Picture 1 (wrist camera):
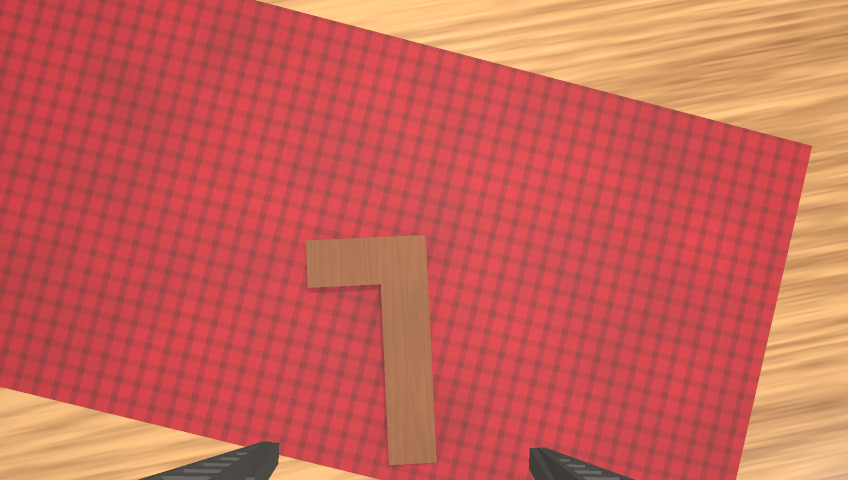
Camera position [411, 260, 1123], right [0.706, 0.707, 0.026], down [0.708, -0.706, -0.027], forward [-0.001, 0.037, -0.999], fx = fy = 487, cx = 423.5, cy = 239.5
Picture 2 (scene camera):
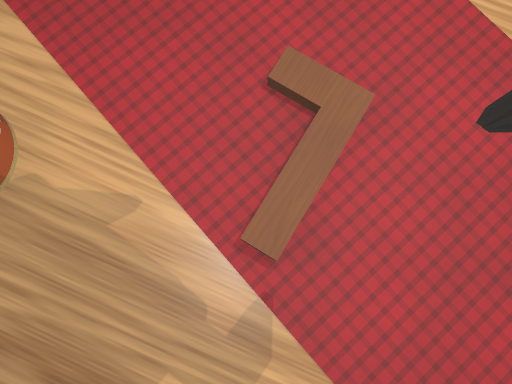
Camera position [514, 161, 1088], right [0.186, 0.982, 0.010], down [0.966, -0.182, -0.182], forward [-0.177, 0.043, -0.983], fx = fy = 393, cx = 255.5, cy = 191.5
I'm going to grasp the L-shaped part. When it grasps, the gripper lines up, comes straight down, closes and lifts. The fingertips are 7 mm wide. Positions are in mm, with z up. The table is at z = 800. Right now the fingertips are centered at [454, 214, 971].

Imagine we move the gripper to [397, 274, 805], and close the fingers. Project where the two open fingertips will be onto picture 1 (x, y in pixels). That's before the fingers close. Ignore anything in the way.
[352, 219] and [470, 223]

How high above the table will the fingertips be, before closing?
5 mm

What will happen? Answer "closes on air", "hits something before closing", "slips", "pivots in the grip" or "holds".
closes on air
